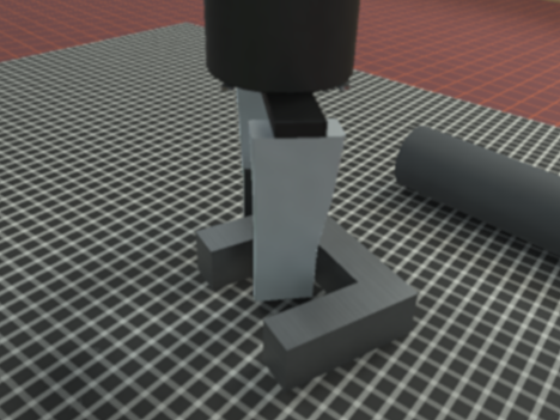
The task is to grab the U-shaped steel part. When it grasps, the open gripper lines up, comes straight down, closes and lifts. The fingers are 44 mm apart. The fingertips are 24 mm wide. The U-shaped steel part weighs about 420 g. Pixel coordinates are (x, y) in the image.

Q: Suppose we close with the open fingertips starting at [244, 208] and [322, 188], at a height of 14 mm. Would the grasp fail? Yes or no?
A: Yes
